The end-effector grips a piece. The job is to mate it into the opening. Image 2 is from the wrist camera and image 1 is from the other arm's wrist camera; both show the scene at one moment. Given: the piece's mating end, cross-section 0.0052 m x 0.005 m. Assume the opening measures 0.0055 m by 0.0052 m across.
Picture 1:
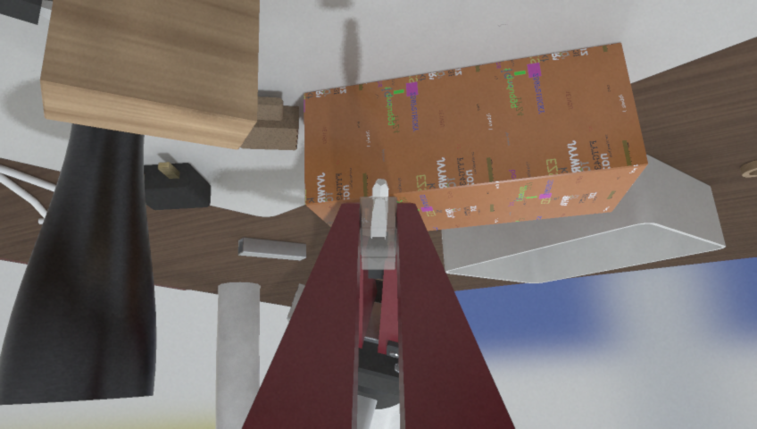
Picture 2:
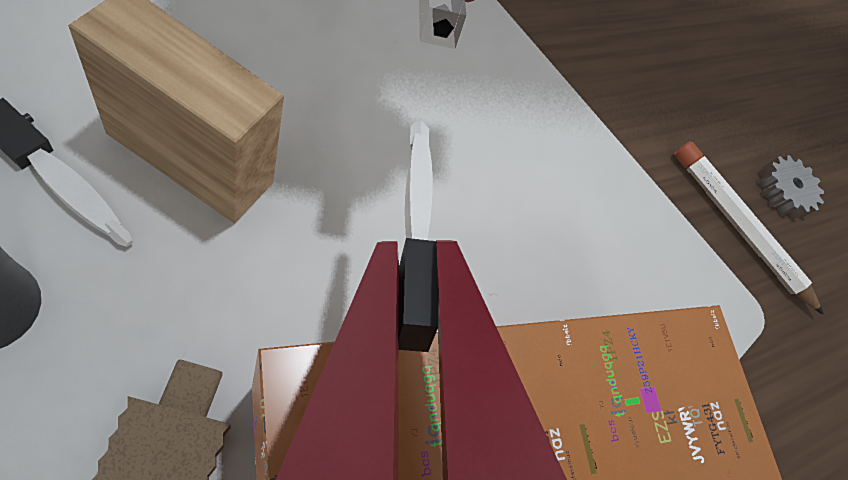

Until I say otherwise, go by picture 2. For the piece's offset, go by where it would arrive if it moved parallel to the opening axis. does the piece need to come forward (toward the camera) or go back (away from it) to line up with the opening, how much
forward, 27.3 mm

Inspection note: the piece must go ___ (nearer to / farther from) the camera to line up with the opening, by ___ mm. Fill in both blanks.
Nearer to, 27.3 mm

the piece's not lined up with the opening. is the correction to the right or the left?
to the right

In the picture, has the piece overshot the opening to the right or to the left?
It has overshot to the left.

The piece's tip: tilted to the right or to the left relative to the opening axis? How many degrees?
1° right

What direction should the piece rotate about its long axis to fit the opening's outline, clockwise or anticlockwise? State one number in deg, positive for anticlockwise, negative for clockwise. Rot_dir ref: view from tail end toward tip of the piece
-4

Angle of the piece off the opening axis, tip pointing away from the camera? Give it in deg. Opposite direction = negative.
-1

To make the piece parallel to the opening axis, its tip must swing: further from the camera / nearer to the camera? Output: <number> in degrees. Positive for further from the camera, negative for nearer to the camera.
1
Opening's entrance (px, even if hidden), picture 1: (378, 254)
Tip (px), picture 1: (381, 182)
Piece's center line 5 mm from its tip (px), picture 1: (380, 190)
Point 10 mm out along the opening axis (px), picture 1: (378, 269)
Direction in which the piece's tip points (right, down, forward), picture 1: [0.02, -0.50, -0.87]
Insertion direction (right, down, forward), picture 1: [0.00, -0.52, -0.86]
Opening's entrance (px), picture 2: (442, 28)
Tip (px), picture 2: (419, 124)
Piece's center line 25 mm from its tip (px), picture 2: (418, 190)
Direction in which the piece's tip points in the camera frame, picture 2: [0.00, -0.80, 0.60]
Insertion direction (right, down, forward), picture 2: [-0.02, -0.79, 0.62]
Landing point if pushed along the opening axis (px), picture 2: (419, 116)
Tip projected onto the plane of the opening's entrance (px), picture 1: (381, 176)
